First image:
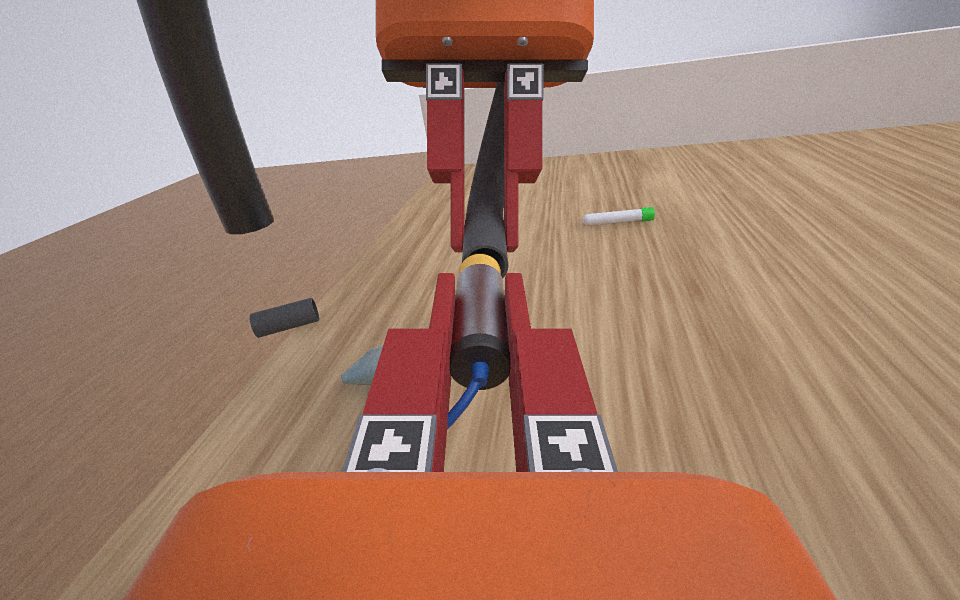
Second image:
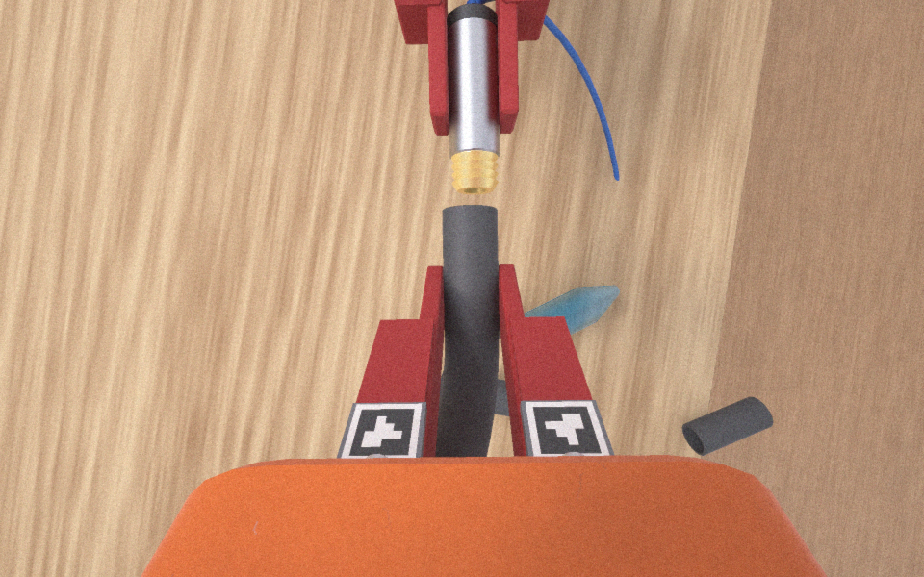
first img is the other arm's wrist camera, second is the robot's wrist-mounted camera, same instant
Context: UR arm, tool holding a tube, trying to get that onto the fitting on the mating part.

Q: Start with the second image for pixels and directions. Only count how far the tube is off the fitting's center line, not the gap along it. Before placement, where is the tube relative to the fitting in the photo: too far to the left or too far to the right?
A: It's too far to the left.
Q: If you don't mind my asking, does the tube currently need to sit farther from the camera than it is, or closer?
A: closer
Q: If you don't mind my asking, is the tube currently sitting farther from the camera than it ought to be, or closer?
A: farther
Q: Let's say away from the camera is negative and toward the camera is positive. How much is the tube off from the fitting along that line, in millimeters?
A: -2.0 mm
